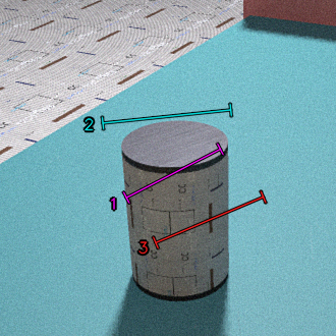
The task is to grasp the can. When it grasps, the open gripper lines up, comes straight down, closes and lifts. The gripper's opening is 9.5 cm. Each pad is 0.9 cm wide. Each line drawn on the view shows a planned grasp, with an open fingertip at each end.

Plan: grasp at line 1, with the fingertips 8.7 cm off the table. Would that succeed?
Yes
